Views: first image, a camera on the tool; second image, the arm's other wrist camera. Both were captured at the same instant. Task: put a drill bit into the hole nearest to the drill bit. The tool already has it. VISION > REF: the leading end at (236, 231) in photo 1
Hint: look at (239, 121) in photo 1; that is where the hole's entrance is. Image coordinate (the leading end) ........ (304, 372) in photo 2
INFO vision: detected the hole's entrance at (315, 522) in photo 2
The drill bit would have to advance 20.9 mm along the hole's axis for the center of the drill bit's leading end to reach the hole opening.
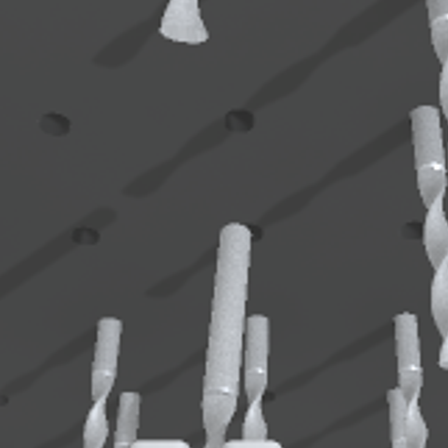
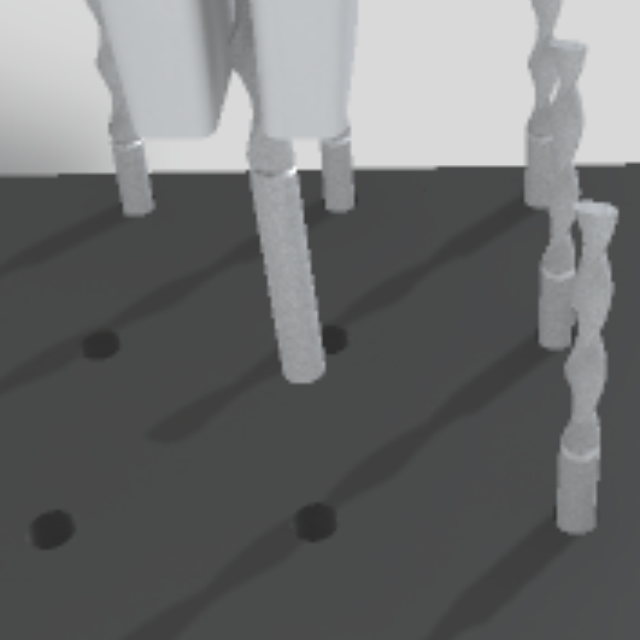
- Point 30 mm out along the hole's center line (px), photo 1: (231, 292)
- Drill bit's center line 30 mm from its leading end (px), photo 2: (263, 113)
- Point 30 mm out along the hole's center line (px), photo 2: (293, 308)
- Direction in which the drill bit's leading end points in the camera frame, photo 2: [0.04, 0.82, 0.58]
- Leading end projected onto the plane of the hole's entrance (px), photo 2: (318, 514)
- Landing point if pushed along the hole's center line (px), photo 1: (240, 116)
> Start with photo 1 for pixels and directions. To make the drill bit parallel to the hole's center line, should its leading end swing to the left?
Yes
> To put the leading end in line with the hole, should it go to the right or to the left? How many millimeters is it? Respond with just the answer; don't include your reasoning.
Left, 0.2 mm
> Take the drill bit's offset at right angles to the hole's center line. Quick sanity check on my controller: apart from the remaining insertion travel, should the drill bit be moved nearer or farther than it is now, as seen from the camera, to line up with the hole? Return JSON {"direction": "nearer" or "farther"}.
{"direction": "farther"}
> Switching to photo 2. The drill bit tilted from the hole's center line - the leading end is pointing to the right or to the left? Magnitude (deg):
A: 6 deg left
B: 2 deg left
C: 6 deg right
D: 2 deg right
D
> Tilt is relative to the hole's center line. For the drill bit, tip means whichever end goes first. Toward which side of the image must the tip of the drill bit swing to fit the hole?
Left
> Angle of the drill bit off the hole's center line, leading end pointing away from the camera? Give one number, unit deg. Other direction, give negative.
-1
